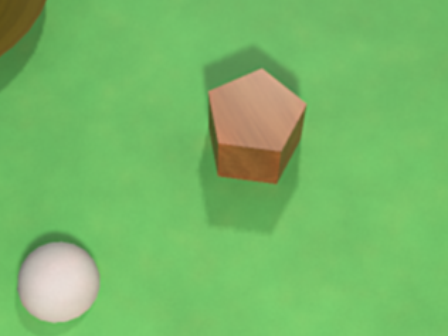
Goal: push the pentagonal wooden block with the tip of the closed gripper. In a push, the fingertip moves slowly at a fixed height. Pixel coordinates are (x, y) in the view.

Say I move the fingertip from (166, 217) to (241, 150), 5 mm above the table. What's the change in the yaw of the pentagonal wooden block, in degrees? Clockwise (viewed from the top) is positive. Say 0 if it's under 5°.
0
